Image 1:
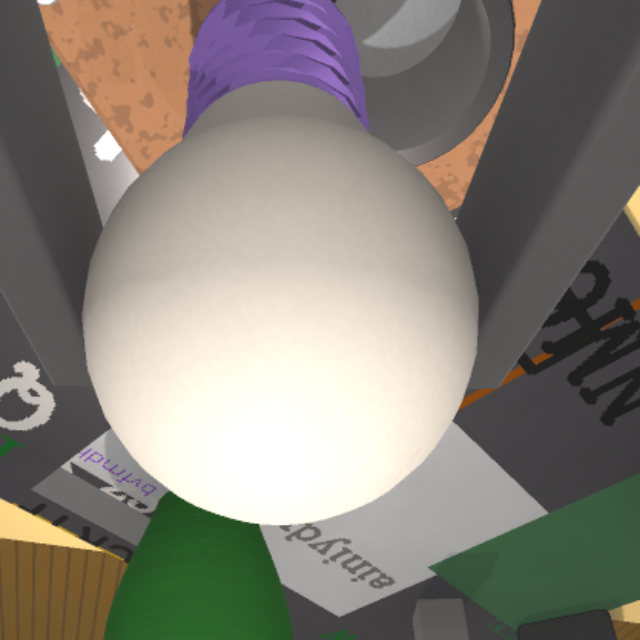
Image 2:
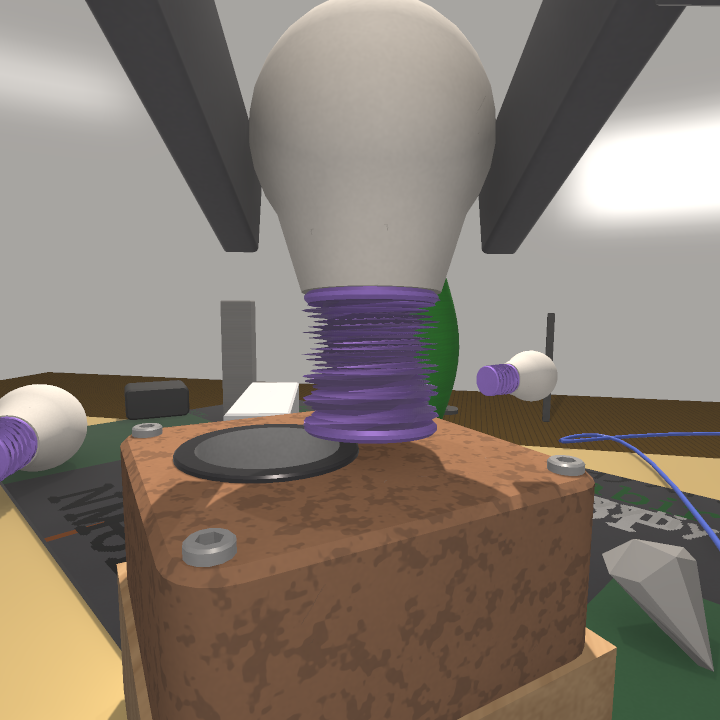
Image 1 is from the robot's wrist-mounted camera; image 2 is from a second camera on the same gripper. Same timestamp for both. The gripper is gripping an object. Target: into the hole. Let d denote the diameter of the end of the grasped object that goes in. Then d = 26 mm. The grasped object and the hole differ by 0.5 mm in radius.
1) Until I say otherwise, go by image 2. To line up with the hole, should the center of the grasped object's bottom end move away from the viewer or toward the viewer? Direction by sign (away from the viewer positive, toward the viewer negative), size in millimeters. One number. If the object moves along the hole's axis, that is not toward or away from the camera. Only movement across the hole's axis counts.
2
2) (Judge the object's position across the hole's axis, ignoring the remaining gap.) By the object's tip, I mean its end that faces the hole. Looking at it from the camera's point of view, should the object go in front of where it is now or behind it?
behind
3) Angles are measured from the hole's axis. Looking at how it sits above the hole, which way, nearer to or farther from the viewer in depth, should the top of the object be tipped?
Toward the viewer
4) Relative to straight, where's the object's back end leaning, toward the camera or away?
It's leaning away from the camera.
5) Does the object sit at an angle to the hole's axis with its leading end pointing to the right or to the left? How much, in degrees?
0.3° left
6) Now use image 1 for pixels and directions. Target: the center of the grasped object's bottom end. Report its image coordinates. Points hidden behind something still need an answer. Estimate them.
(274, 70)
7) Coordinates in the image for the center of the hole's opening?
(400, 64)
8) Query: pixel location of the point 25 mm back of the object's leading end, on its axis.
(276, 174)
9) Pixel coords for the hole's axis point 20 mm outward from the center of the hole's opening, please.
(415, 131)
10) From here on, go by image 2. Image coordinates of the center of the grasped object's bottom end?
(370, 431)
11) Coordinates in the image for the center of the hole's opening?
(268, 445)
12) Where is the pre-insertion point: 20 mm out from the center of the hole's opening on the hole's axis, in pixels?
(267, 340)
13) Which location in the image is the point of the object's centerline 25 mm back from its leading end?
(371, 298)
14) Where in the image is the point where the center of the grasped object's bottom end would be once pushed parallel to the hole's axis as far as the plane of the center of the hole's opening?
(370, 446)
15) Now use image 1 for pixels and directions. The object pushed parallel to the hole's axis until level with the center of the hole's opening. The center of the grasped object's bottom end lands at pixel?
(274, 61)
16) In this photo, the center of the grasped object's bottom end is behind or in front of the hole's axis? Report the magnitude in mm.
5 mm in front
